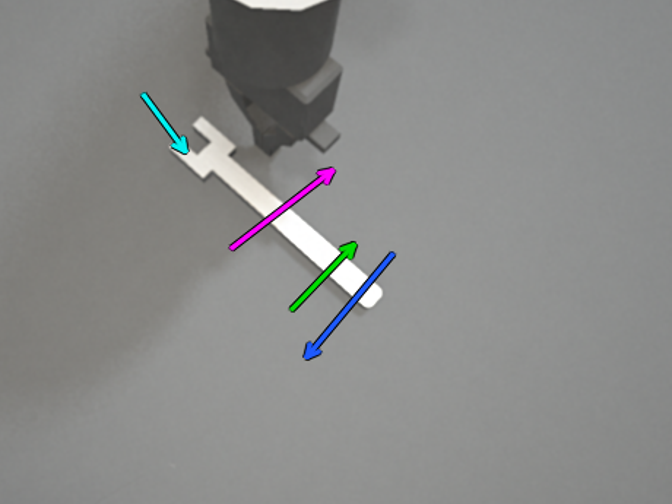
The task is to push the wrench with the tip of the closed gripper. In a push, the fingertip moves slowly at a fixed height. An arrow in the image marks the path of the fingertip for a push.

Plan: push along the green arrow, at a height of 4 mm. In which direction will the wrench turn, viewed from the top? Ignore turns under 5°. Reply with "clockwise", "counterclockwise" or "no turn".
counterclockwise
